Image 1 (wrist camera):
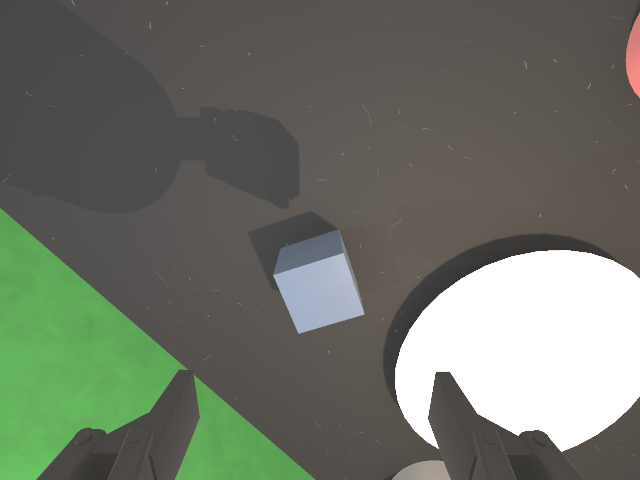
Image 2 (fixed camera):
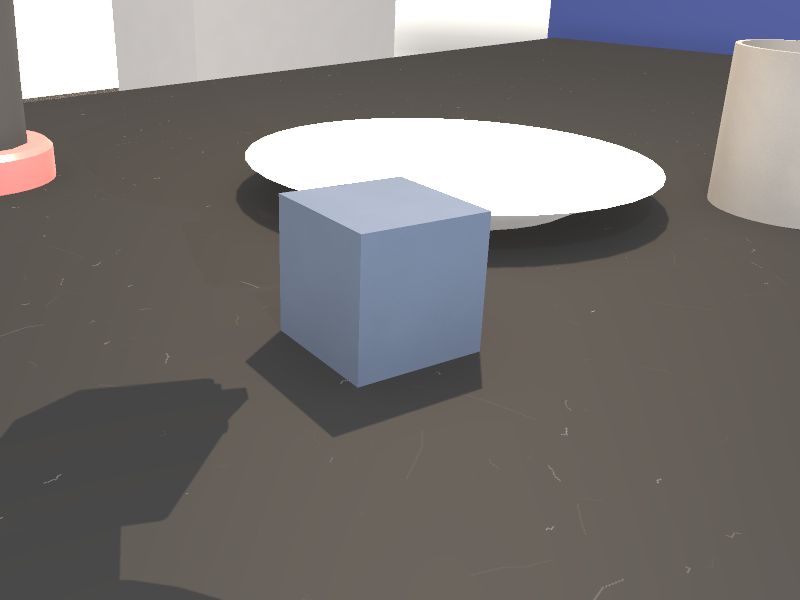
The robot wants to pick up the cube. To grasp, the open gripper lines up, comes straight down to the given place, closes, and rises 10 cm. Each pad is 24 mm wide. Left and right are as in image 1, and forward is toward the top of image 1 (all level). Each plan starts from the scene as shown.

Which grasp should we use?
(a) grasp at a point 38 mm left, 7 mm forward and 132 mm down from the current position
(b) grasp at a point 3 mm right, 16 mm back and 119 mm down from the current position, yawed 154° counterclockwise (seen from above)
(b)

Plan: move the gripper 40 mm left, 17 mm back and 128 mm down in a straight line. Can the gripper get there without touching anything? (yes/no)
no

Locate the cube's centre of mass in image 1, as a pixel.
(319, 278)
